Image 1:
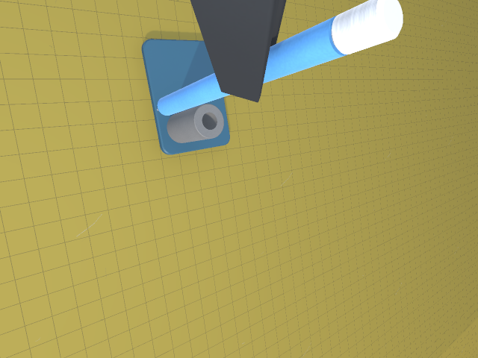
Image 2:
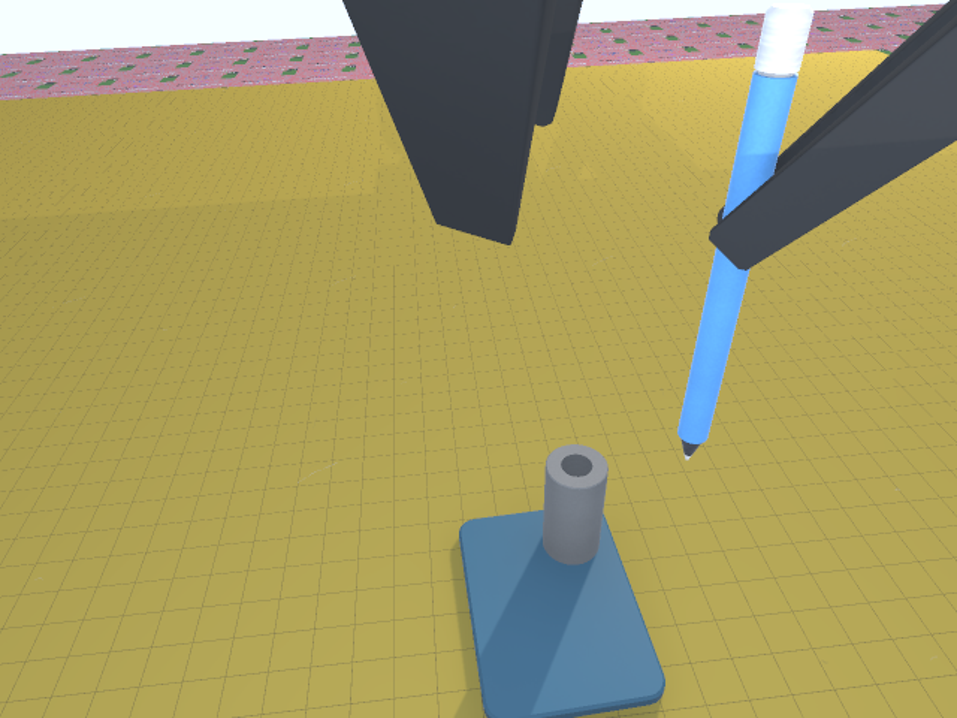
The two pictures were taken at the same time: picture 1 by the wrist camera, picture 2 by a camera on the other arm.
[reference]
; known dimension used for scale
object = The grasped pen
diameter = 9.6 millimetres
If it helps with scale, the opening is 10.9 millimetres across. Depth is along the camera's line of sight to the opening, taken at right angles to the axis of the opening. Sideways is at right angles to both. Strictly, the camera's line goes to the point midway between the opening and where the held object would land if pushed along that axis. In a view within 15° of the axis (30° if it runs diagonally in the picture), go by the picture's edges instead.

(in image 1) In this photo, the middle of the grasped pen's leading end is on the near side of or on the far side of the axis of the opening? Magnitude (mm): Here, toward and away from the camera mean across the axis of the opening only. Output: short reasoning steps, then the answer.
Image 1: leading end at x=157, y=109, opening at x=209, y=121
Image 2: leading end at x=686, y=459, opening at x=576, y=465
Let g be the gap along the axis, d the offset away from image 1's camera, and s the offset downward in image 1
s ≈ -14.8 mm
In image 1 it looks -25.8 mm out along the axis: 0.52 g + 0.85 d + 0.06 s = -25.8
In image 2 it looks 5.6 mm out along the axis: 0.7 g - 0.33 d + 0.63 s = 5.6
Solving: g = 5.8 mm, d = -32.9 mm
Answer: near side, 32.9 mm
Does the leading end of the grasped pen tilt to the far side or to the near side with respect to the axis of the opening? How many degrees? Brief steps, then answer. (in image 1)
If it were straight, the grasped pen would be seen about 24° from end-on
It's seen about 23° from end-on
Its back end leans 24 - 23 = 1° to the near side, so its leading end points to the far side
Answer: far side, 1 deg
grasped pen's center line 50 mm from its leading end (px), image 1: x=202, y=91
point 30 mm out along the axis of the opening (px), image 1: x=237, y=114
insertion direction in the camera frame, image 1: [-0.58, -0.02, 0.81]
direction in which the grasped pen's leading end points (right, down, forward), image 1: [-0.57, -0.02, 0.82]
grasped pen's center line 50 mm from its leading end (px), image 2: x=715, y=335
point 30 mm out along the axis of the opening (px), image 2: x=582, y=398
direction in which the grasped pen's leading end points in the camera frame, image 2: [0.02, 0.80, 0.60]
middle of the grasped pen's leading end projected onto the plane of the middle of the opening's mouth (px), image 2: x=684, y=471
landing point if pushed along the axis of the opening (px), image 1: x=153, y=111
